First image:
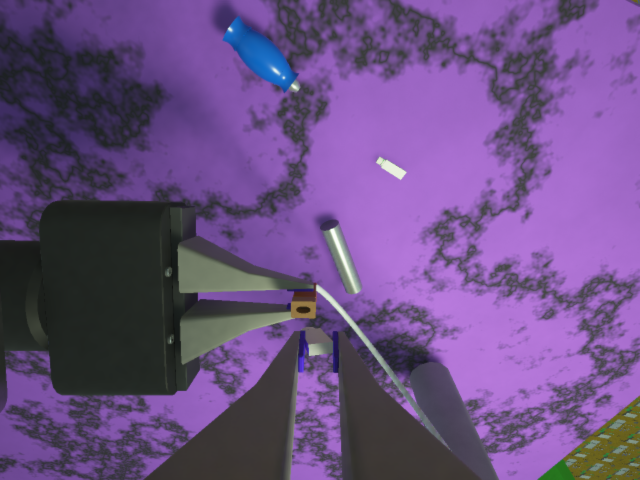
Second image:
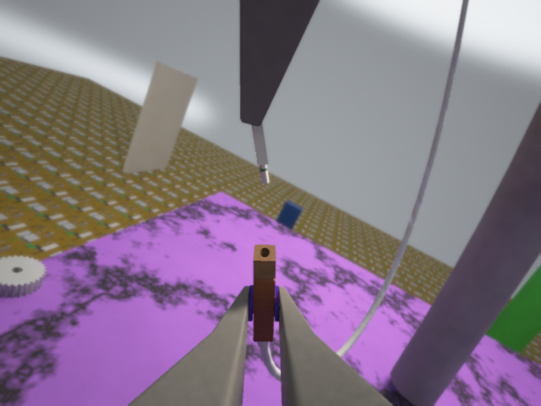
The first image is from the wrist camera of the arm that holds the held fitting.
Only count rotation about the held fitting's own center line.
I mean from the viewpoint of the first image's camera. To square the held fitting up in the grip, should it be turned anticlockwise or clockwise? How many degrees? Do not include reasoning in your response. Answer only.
5° clockwise
